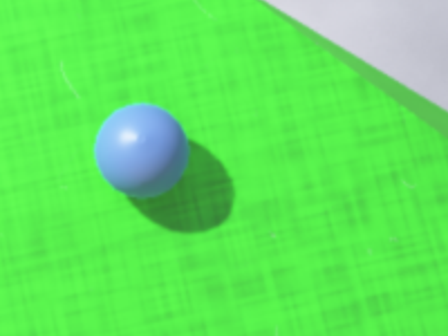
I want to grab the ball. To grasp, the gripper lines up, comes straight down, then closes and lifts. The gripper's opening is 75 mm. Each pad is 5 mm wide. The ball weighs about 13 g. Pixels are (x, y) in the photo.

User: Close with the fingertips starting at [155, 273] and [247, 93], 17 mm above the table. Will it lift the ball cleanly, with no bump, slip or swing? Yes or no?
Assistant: No
